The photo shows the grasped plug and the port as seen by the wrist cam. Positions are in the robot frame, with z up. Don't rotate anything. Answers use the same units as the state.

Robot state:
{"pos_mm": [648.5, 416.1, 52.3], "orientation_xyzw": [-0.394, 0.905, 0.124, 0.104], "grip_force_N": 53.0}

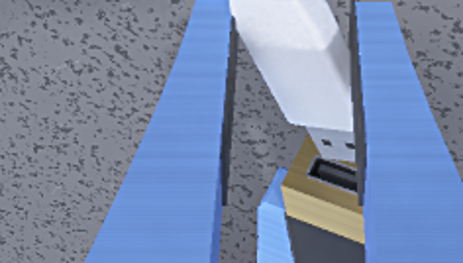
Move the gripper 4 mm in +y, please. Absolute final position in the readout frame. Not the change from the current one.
[648.5, 420.1, 52.3]
